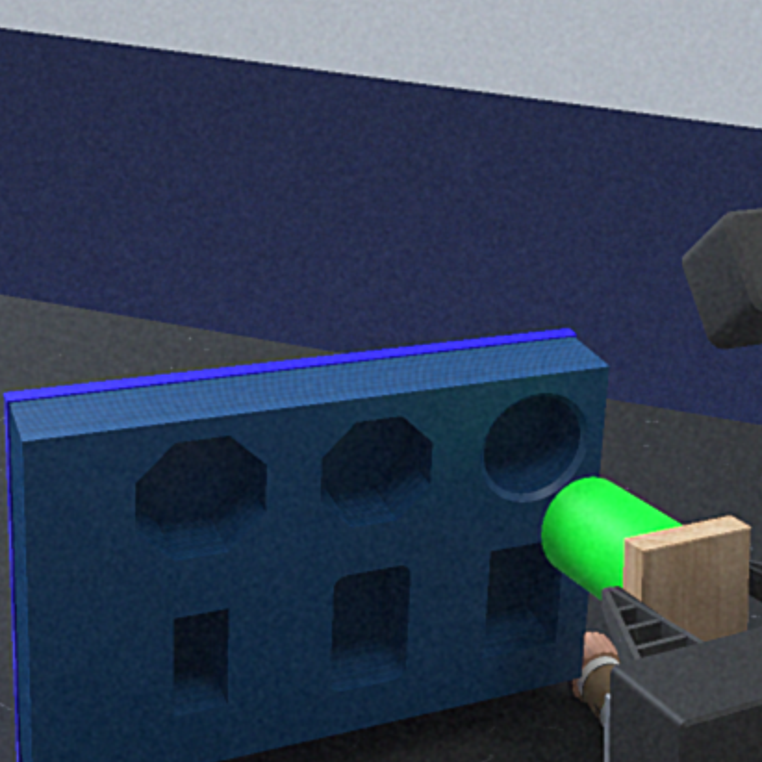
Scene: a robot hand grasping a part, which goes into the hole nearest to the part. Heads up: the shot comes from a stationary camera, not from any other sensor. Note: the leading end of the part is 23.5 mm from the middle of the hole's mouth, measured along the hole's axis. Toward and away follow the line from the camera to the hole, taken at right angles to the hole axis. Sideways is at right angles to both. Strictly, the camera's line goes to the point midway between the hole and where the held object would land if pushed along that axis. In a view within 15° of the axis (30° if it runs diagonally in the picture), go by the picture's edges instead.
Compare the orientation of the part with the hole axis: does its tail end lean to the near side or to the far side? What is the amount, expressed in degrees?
4° to the near side
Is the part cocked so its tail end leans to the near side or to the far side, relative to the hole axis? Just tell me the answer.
Near side
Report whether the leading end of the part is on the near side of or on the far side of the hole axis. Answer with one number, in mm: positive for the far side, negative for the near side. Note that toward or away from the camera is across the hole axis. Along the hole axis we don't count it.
16.1
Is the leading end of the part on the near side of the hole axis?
No
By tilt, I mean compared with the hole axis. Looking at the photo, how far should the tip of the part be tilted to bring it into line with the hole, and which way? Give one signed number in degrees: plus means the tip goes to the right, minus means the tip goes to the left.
7°
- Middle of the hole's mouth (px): (535, 448)
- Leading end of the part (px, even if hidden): (582, 523)
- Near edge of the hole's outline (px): (505, 416)
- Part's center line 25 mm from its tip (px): (623, 551)
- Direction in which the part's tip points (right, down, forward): [-0.50, -0.15, 0.85]
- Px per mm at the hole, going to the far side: 2.5
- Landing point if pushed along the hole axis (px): (549, 489)
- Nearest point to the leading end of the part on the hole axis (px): (567, 480)
